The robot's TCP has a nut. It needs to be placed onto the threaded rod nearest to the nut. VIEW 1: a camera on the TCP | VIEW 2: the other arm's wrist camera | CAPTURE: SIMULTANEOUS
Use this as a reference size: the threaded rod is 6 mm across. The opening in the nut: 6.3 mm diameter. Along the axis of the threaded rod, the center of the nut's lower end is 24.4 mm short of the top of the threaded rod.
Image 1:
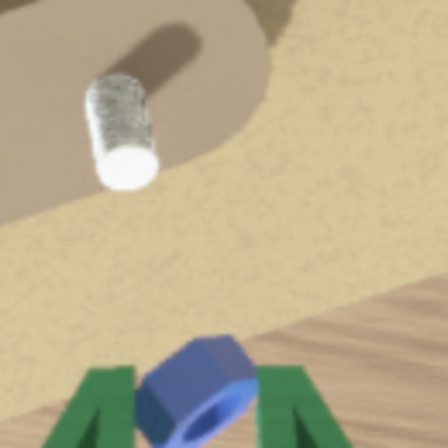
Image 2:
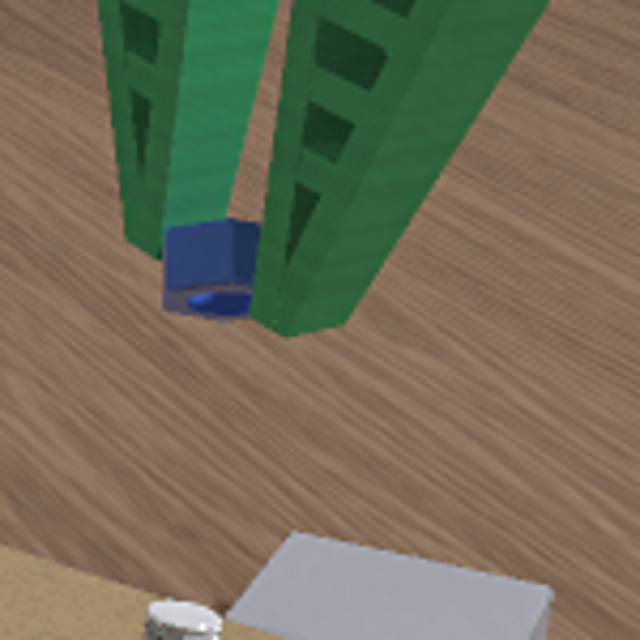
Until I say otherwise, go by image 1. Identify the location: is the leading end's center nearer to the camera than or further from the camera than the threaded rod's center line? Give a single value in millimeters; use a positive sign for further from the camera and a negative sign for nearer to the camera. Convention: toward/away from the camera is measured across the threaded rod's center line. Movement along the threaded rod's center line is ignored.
1.4
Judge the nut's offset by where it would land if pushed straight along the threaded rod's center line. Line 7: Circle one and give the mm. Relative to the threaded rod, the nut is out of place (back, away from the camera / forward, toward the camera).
Back, away from the camera, 1.4 mm
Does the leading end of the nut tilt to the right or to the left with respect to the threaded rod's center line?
Left
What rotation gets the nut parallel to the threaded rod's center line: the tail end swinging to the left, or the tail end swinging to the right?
Left
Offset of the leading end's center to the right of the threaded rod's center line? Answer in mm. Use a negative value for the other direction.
0.8
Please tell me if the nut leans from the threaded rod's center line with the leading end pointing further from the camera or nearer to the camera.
Nearer
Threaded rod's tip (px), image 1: [128, 168]
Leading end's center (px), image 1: [177, 371]
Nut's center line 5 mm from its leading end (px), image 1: [211, 417]
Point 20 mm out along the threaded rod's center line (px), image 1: [158, 323]
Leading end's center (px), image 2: [228, 303]
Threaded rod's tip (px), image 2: [183, 613]
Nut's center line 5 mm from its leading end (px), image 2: [227, 240]
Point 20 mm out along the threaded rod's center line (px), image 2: [217, 364]
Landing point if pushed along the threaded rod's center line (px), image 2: [186, 606]
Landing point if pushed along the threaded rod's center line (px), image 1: [138, 177]
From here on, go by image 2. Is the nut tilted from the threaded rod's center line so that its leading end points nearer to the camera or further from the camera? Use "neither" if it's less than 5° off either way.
Nearer
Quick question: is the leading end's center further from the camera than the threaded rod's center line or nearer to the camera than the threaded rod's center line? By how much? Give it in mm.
Further, 1.6 mm
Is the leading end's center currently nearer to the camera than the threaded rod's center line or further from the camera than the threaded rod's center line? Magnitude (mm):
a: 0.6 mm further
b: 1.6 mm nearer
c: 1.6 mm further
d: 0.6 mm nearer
c
